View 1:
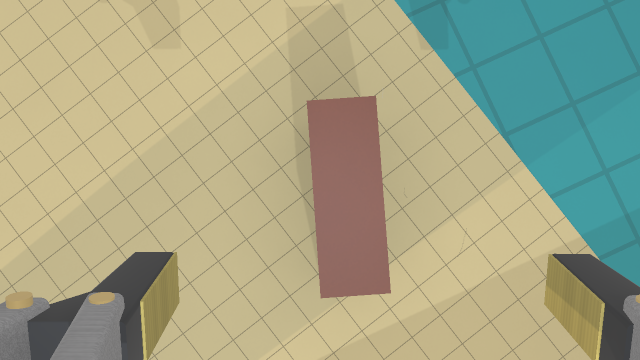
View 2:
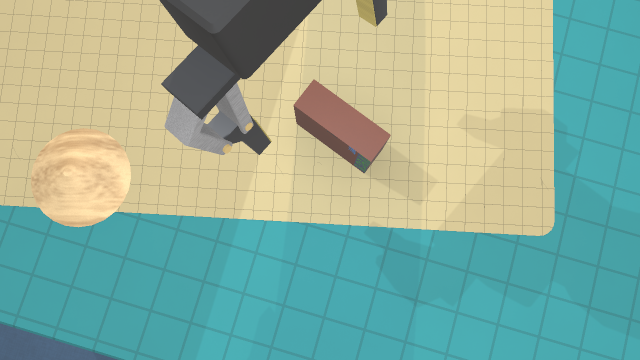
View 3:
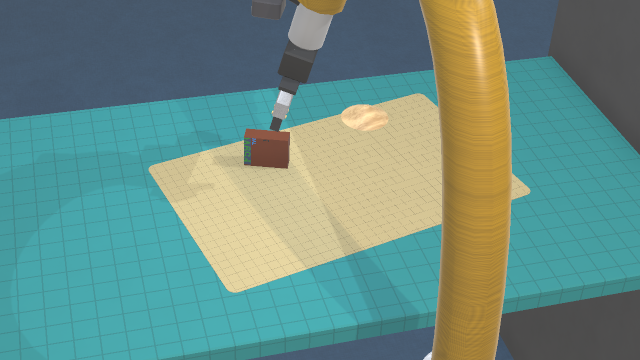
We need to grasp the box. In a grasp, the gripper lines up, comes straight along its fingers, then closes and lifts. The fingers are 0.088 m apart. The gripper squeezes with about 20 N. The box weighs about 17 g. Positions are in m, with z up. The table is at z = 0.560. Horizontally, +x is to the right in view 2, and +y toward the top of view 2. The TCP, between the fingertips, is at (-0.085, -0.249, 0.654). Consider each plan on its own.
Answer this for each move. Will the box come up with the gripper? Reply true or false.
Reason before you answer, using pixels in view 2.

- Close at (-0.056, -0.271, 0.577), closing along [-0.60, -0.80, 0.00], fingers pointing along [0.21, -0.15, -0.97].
Open fingertips: (321, 194) and (395, 96)
Their height above the table: 0.017 m
Way in: clear.
The fingers overlap it by 0.034 m from their tips.
Width at the pads: 0.021 m
Once gripped, the pads press on it head-on.
Weight: about 17 g
Center of mass: (340, 128)
The pads can hold that.
Answer: true

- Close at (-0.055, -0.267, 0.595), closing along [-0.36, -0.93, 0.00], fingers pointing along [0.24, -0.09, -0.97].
Open fingertips: (340, 194) and (385, 74)
Their height above the table: 0.035 m
Way in: clear.
The fingers overlap it by 0.016 m from their tips.
Width at the pads: 0.025 m
Once gripped, the pads press on it head-on.
Weight: about 17 g
Center of mass: (340, 128)
The pads can hold that.
Answer: true
